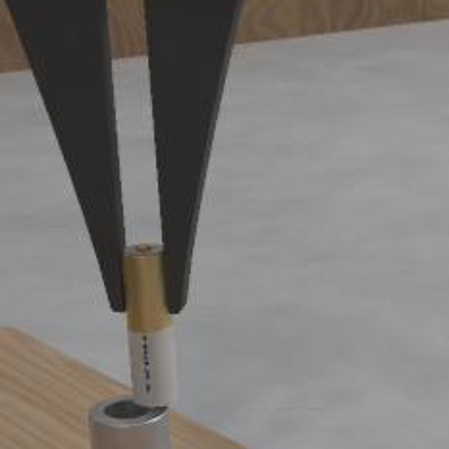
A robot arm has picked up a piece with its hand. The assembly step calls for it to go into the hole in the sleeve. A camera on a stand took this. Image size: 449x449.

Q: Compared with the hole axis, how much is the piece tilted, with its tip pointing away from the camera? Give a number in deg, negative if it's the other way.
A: -1
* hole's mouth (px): (127, 409)
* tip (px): (155, 399)
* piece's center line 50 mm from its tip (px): (144, 249)
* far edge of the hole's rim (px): (127, 400)
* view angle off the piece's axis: 68°
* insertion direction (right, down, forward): [0.04, 0.94, 0.35]
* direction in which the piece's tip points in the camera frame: [0.04, 0.94, 0.34]
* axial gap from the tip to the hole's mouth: 1 mm
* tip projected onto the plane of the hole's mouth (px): (155, 402)
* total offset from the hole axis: 10 mm
